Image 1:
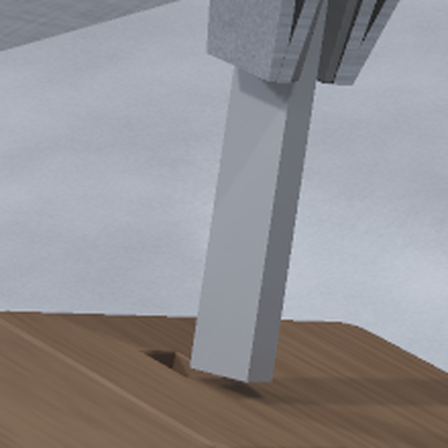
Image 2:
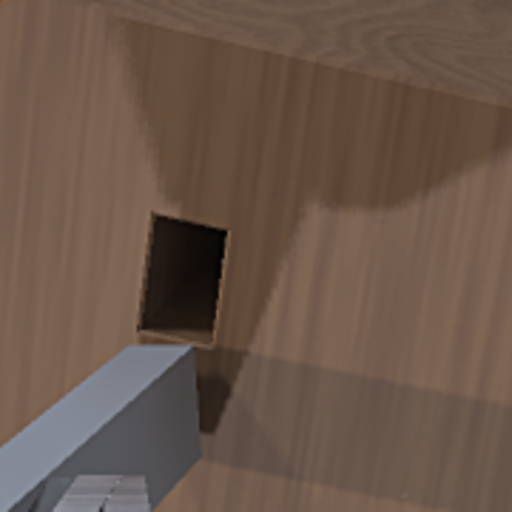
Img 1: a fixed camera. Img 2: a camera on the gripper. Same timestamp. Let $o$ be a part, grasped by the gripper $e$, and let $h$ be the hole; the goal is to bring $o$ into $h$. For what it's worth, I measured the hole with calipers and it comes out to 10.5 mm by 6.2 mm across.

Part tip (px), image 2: (165, 401)
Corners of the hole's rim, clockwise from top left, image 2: (154, 215), (226, 231), (211, 346), (139, 330)
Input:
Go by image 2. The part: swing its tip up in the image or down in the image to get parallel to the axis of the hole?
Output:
Up
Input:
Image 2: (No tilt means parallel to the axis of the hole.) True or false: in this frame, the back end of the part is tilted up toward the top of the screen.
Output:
True
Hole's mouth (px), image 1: (180, 364)
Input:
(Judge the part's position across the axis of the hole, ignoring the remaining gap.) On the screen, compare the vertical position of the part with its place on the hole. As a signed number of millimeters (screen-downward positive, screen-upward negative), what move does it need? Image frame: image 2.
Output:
-10.1 mm
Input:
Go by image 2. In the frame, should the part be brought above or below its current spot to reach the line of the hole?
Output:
Above
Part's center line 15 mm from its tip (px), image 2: (119, 444)
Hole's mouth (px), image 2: (182, 281)
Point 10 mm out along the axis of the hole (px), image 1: (197, 294)
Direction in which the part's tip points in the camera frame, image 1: [-0.15, 0.99, 0.04]
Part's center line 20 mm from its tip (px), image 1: (252, 227)
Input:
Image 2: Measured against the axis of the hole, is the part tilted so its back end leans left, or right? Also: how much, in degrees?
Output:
2.1° right
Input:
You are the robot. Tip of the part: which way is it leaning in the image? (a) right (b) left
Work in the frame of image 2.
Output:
b
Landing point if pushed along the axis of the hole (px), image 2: (172, 392)
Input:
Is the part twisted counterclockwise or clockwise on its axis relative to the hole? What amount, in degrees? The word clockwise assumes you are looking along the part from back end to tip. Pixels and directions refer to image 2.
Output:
13.1° counterclockwise
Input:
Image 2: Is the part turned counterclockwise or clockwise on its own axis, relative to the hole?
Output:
Counterclockwise
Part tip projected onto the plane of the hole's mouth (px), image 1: (227, 389)
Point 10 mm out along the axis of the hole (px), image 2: (150, 320)
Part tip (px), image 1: (230, 374)
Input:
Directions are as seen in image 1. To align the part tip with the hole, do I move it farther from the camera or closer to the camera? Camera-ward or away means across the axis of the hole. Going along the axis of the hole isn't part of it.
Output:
Farther
